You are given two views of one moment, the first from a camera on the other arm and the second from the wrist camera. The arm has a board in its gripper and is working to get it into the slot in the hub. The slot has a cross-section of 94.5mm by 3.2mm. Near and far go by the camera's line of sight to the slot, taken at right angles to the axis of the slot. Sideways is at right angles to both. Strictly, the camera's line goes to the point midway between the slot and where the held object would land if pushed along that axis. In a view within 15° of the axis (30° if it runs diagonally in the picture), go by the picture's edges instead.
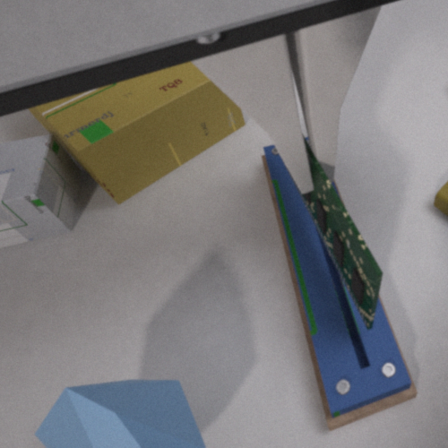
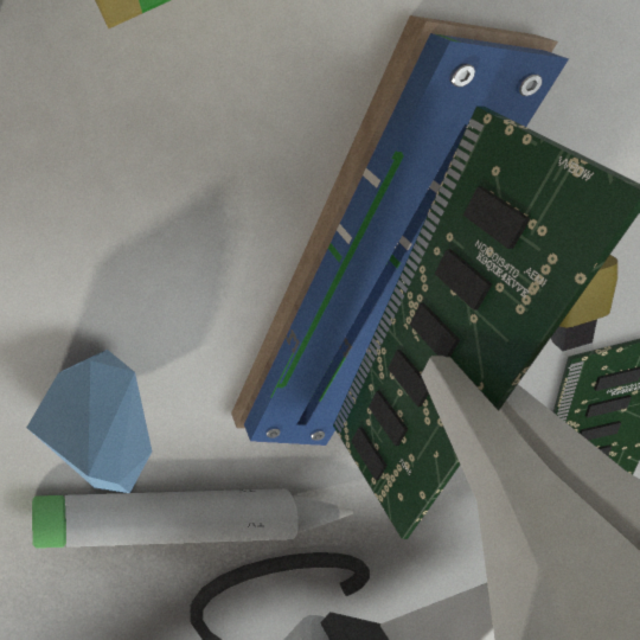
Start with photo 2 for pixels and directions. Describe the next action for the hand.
Swing the board's back end 3° closer to the camera, pivoting on its leading end. Roll it 8° clockwise, as seen from its back end. Shift the board 4.6 mm left and 5.8 mm farther from the camera. Then push it straight in.
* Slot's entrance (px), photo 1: (325, 245)
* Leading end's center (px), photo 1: (314, 220)
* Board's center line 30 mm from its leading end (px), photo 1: (312, 167)
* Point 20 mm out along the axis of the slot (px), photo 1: (321, 215)
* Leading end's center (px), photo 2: (391, 299)
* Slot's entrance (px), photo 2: (370, 304)
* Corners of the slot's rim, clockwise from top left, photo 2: (462, 129), (476, 130), (307, 423), (297, 423)
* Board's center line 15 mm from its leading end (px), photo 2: (429, 339)
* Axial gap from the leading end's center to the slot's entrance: 7.8 mm
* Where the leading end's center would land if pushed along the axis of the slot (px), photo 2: (376, 281)
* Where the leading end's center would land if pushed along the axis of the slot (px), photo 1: (316, 232)
